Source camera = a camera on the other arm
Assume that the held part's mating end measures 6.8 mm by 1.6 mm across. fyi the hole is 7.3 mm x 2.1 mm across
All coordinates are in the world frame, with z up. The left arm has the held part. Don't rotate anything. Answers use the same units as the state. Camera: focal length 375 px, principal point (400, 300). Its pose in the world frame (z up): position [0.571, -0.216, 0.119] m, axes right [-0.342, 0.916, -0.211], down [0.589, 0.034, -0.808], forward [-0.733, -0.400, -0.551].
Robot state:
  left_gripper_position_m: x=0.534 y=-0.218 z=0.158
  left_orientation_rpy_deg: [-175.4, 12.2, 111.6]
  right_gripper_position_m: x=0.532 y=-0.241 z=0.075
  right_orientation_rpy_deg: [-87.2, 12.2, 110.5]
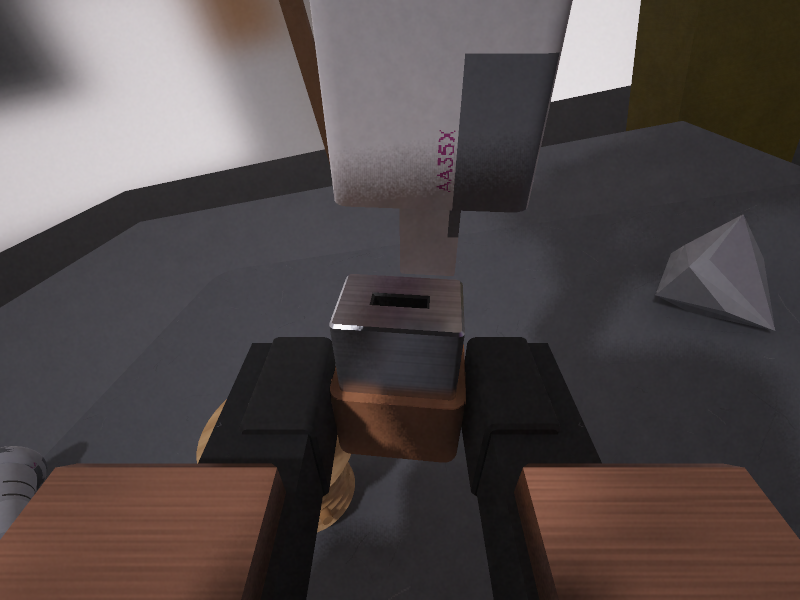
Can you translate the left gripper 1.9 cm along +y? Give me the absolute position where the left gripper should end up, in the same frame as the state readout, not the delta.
x=0.534 y=-0.199 z=0.158

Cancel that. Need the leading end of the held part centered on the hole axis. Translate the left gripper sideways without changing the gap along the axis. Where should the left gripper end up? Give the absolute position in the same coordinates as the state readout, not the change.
x=0.535 y=-0.221 z=0.159
